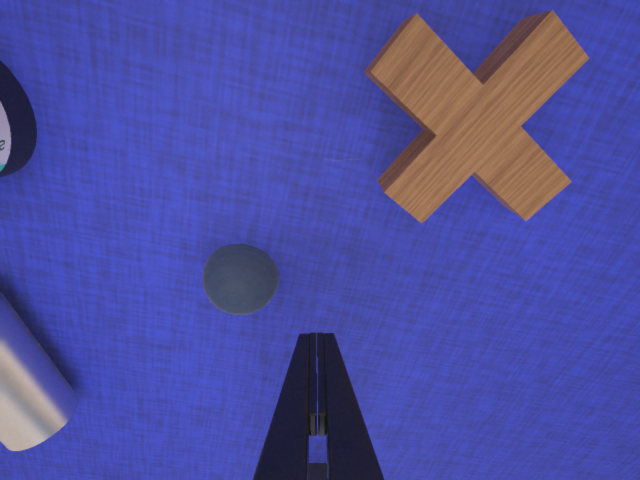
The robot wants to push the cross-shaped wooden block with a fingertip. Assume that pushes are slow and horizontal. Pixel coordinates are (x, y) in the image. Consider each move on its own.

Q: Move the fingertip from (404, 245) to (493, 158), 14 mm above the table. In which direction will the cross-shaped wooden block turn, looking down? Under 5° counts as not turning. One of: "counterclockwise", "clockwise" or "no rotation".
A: counterclockwise

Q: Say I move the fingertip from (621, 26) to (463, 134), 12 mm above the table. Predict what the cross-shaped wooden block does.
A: It slides along with almost no turn.

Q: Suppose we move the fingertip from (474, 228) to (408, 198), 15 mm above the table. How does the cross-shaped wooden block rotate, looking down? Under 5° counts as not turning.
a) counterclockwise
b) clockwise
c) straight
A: b
